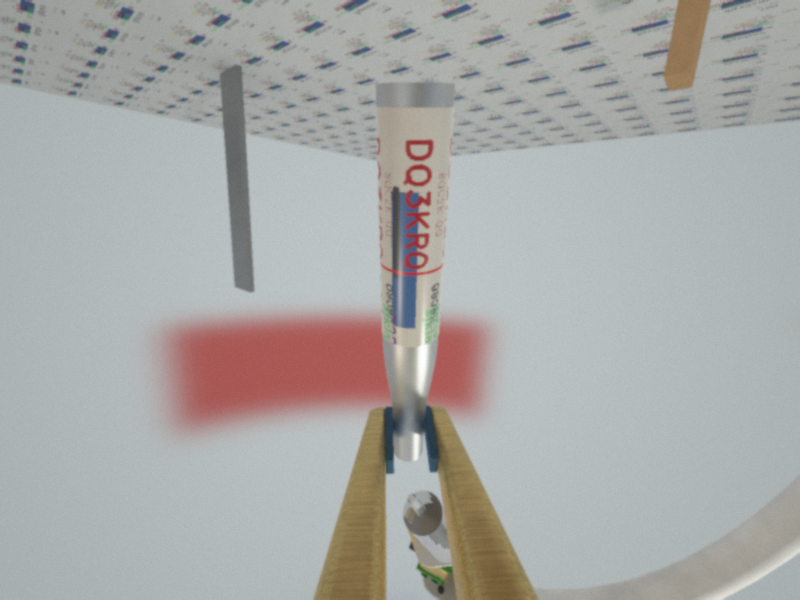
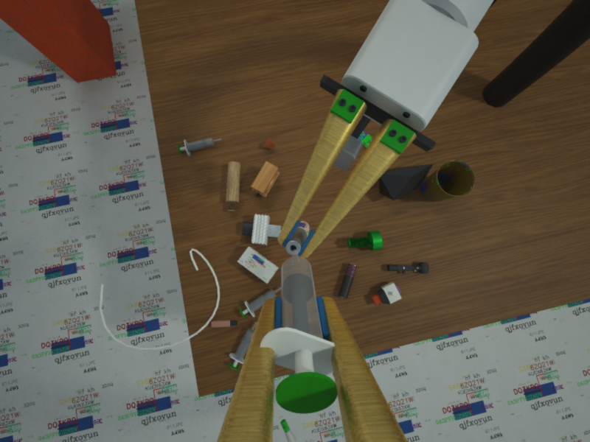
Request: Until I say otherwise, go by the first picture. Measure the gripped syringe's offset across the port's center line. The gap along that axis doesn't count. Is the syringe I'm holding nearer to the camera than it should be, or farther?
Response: It's nearer than it should be.
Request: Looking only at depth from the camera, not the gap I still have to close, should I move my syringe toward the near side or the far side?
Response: Toward the far side.
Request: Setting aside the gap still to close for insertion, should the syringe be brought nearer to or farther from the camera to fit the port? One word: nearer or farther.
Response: farther
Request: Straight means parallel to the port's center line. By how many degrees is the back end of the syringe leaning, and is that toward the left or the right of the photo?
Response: 15°, toward the right.
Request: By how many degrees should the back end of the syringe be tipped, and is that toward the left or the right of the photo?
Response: 15°, toward the left.
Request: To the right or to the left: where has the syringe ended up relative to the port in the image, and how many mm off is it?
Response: To the right, 1.8 mm
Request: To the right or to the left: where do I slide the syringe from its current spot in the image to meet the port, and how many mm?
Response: To the left, 1.8 mm
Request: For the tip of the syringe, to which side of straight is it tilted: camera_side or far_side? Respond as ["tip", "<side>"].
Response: ["tip", "camera_side"]
